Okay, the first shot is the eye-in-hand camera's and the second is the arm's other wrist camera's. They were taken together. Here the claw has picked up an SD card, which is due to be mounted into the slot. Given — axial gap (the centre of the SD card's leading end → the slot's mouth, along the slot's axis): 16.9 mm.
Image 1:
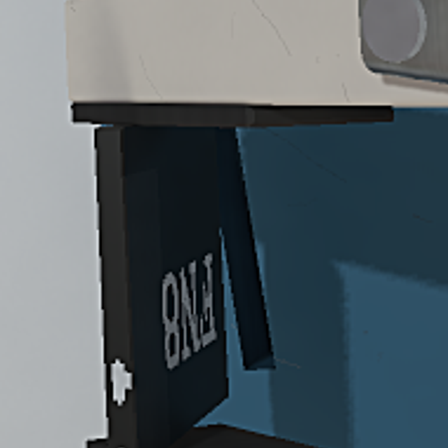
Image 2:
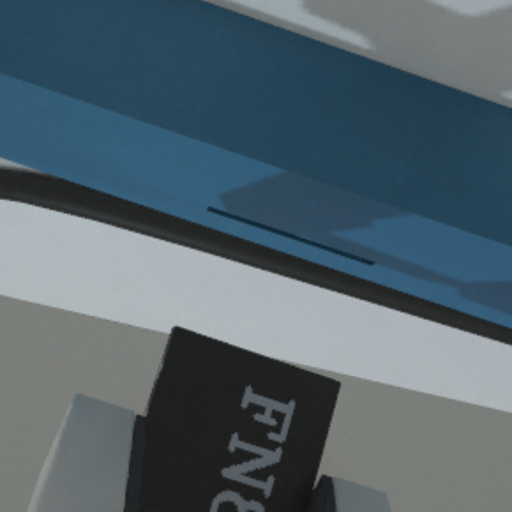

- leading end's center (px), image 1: (209, 253)
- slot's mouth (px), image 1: (238, 236)
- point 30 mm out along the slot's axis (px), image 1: (164, 270)
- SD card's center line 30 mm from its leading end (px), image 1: (122, 295)
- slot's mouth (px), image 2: (291, 236)
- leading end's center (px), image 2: (257, 354)
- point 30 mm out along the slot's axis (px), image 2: (227, 453)
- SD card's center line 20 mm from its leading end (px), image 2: (212, 507)
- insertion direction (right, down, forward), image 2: [0.28, -0.90, 0.34]
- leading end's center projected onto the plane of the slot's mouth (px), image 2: (292, 235)
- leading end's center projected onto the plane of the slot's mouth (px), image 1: (247, 235)
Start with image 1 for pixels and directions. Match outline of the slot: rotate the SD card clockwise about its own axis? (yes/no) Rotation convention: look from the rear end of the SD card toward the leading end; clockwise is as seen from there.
no
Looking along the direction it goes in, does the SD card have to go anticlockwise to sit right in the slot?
Yes
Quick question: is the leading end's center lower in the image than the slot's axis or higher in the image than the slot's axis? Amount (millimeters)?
0 mm
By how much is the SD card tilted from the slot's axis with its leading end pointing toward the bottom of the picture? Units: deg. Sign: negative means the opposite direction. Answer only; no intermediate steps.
0
